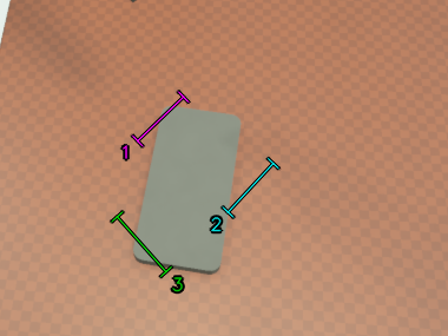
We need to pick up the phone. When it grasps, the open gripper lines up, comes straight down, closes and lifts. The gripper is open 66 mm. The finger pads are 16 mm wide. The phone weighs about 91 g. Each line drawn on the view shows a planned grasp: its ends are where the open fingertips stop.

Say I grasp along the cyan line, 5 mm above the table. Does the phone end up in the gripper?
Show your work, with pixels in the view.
Open fingertips: (228, 212) and (273, 163)
Way in: a finger hits the phone at (221, 205).
Answer: No.
